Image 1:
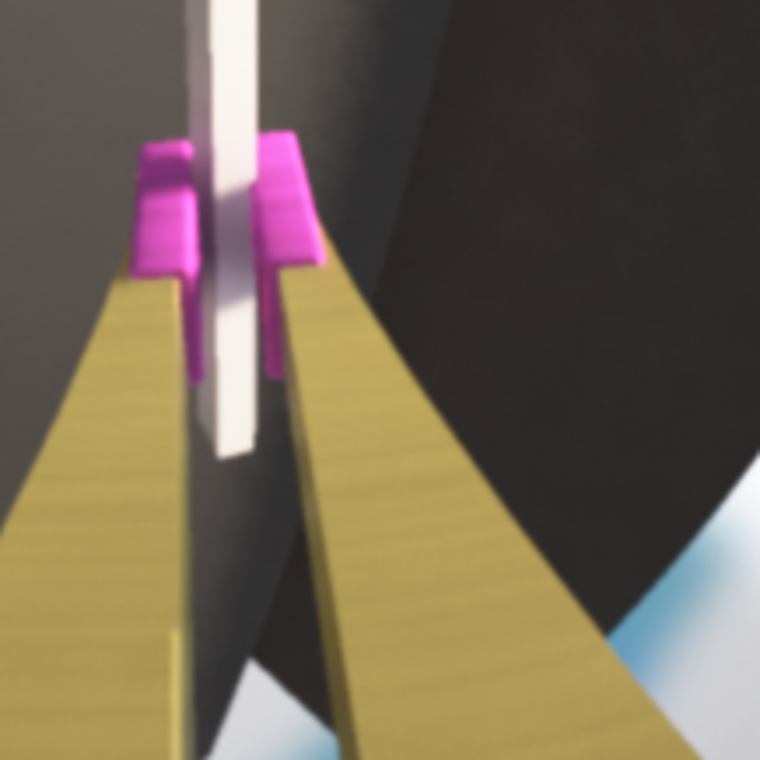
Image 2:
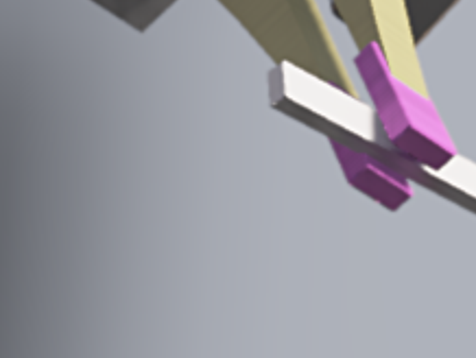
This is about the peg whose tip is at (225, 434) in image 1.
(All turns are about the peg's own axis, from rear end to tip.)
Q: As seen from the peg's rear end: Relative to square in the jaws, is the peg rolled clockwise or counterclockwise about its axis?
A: counterclockwise
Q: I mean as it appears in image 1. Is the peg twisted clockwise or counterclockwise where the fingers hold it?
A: counterclockwise
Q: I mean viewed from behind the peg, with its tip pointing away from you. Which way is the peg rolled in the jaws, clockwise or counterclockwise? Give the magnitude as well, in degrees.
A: counterclockwise, 18 degrees
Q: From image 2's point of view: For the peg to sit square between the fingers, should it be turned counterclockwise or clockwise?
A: counterclockwise
